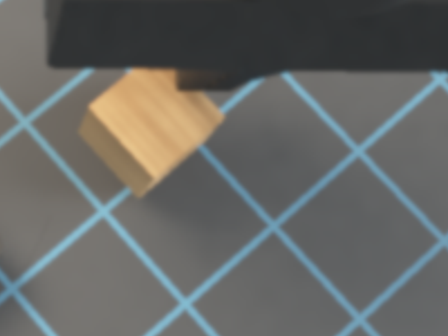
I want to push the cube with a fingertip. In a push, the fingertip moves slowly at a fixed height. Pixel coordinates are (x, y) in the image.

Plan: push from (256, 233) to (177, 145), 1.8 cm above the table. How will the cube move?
It slides along with almost no turn.
